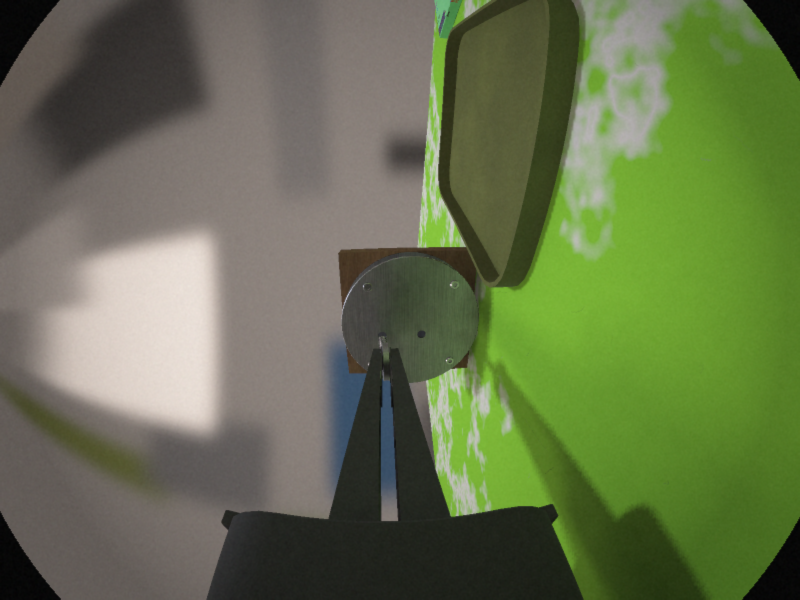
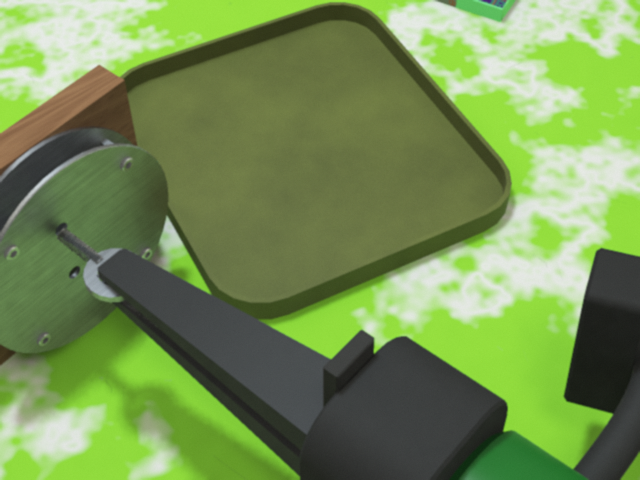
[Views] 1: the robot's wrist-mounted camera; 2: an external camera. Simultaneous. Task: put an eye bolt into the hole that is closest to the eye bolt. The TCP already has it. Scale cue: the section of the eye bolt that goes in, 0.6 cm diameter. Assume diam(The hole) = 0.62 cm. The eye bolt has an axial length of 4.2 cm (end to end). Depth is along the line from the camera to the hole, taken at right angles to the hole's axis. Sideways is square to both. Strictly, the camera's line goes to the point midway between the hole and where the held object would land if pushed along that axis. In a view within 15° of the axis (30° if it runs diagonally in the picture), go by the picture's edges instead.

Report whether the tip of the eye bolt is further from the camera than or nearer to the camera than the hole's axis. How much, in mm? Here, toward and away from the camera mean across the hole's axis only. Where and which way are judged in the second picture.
0.7 mm nearer
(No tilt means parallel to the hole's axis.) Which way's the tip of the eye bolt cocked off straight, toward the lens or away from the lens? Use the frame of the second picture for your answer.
Toward
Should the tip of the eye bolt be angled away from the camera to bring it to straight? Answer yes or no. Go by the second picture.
yes
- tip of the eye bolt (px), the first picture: [382, 339]
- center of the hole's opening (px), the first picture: [382, 335]
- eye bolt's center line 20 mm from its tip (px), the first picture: [384, 353]
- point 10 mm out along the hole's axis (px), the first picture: [382, 342]
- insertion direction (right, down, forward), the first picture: [-0.07, -0.33, 0.94]
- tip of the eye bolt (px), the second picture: [62, 234]
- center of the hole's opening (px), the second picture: [61, 229]
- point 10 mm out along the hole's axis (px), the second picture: [78, 241]
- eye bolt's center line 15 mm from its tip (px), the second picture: [88, 254]
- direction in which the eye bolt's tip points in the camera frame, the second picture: [-0.77, -0.53, 0.36]
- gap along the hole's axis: 2.4 mm
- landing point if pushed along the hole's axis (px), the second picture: [58, 231]
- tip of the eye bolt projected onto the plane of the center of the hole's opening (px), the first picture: [382, 337]
